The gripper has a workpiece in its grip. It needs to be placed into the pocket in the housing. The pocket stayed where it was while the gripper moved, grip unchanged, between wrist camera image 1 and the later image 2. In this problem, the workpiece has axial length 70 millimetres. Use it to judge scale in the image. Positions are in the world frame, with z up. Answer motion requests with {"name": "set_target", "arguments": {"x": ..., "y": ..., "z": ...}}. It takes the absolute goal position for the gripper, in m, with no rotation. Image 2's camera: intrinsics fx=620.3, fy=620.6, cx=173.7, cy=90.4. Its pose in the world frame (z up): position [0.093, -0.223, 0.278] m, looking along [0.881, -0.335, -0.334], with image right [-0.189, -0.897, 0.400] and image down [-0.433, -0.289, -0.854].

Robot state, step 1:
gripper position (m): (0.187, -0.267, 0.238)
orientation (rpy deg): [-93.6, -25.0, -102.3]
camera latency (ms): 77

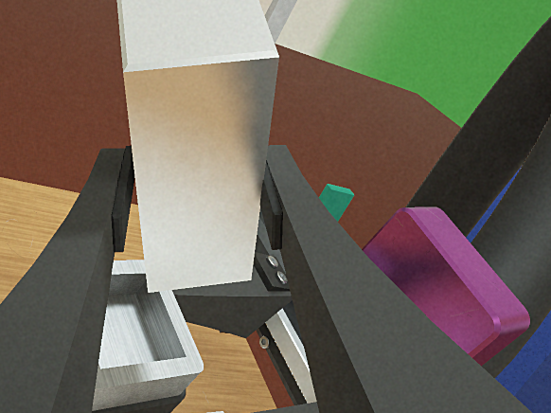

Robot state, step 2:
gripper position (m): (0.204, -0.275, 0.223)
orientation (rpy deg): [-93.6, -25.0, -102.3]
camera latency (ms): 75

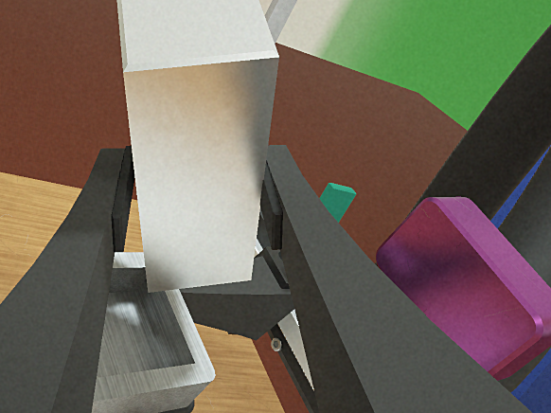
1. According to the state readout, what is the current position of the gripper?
(0.204, -0.275, 0.223)
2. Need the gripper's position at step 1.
(0.187, -0.267, 0.238)
